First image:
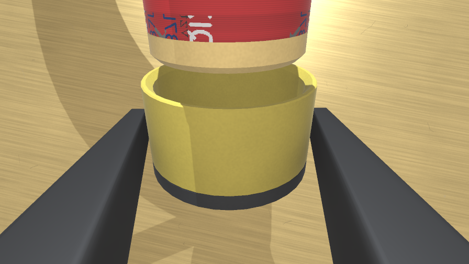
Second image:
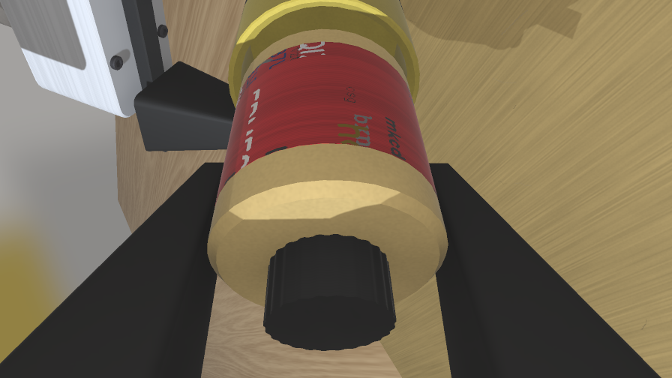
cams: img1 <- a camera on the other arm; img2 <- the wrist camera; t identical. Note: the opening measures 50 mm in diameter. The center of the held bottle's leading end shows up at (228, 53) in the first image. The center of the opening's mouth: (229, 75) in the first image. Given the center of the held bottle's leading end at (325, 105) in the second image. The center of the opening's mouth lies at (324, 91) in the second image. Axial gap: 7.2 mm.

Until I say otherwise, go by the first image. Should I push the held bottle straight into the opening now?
Yes. It's lined up and straight, so push it straight in.
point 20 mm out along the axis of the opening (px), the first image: (228, 10)
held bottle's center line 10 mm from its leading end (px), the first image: (227, 20)
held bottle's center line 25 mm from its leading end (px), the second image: (326, 167)
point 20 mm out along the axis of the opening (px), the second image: (325, 135)
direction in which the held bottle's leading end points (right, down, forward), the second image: [-0.03, -0.75, 0.66]
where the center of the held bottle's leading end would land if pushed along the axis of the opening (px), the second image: (324, 90)
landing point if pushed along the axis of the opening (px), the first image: (228, 75)
